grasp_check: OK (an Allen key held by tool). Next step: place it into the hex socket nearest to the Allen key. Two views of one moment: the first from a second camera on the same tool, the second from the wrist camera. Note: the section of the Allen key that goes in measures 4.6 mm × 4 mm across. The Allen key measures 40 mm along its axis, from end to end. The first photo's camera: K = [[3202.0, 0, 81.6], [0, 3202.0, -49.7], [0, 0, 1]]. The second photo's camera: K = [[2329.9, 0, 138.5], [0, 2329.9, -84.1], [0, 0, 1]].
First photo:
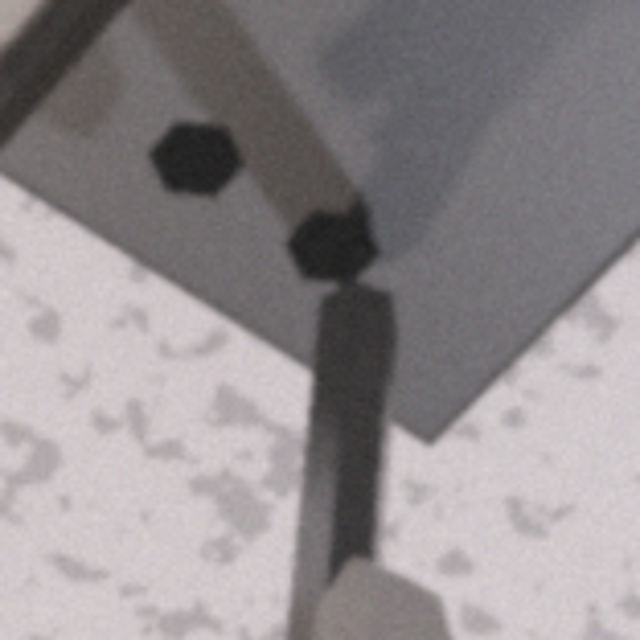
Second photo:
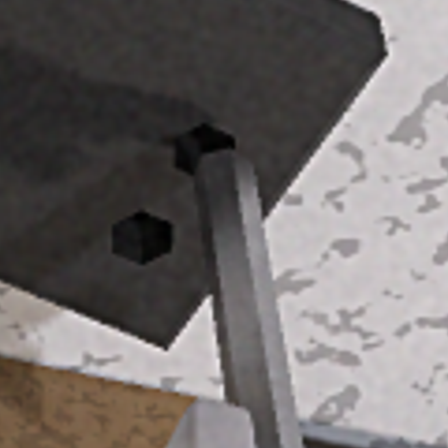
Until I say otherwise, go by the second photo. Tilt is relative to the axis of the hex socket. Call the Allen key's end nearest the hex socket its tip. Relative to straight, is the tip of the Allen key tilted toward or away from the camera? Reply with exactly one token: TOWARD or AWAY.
TOWARD

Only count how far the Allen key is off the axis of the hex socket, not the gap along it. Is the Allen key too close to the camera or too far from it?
Too close

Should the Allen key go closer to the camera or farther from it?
Farther

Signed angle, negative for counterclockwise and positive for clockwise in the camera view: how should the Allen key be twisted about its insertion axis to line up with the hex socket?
-14°

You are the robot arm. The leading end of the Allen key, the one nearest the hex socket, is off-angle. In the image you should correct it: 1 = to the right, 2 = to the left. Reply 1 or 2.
1

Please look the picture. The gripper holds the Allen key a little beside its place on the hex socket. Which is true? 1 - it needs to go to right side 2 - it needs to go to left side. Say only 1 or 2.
2

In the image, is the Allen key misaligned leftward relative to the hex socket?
No
